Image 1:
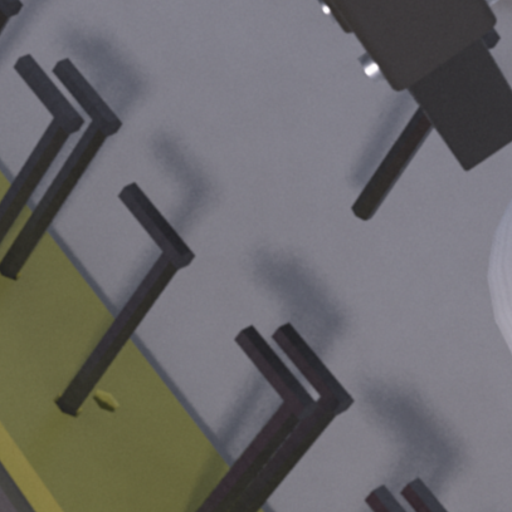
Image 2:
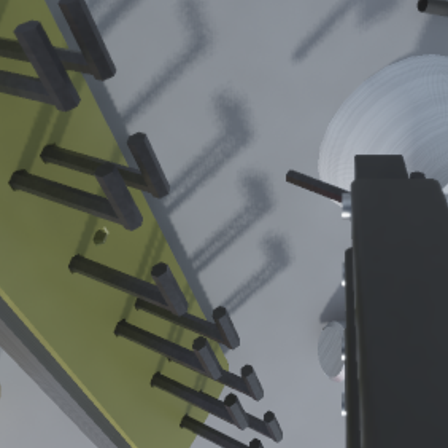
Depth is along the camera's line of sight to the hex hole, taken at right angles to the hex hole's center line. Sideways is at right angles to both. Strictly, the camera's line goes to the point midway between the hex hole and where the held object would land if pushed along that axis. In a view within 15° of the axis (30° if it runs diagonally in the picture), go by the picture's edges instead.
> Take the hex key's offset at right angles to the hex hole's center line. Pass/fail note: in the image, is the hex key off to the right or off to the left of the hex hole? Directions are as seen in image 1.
Off to the right

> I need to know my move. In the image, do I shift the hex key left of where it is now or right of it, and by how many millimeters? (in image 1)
Left of it, 15.3 mm

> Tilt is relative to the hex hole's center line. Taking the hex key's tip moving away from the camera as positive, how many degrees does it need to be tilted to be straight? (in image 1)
-6°

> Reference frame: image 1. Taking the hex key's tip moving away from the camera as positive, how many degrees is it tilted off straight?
6°

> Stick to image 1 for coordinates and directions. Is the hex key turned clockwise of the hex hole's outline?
Yes.

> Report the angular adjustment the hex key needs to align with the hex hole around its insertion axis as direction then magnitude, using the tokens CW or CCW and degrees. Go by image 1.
CCW 18

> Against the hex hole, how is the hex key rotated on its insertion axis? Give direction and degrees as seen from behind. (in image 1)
Clockwise 18°

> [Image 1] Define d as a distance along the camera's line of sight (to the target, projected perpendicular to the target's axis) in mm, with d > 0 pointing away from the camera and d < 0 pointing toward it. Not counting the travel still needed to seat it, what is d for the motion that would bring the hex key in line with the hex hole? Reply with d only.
-31.3

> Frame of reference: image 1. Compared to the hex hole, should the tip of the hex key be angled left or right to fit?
Left.
